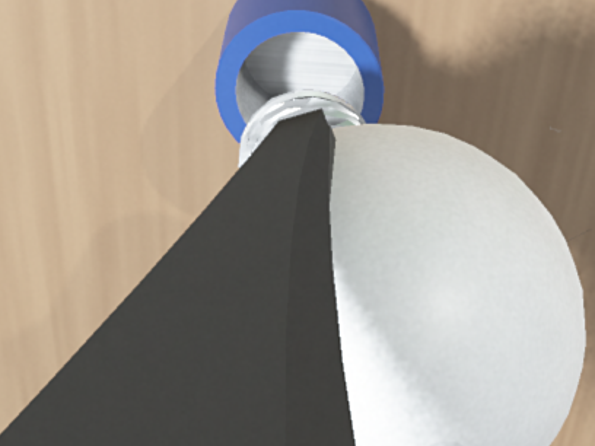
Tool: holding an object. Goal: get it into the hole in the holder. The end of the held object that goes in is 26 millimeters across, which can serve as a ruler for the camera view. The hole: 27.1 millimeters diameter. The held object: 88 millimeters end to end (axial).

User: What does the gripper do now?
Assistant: Swing the object's back end 11° left, pivoting on its leading end. Shift the object 1.1 mm left. Then push it straight in.
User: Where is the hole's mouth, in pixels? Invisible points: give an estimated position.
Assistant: (300, 94)
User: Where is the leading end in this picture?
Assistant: (304, 150)
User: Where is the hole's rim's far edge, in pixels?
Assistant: (299, 152)
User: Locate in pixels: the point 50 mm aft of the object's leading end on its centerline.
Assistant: (365, 293)
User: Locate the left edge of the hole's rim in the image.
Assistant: (235, 91)
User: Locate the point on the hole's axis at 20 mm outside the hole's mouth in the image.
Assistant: (299, 136)
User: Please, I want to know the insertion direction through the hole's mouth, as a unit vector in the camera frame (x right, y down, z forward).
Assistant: [-0.08, -0.59, 0.80]
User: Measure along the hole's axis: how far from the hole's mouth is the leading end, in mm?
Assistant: 25.7 mm
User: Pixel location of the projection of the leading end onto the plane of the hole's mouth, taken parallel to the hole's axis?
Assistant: (305, 96)
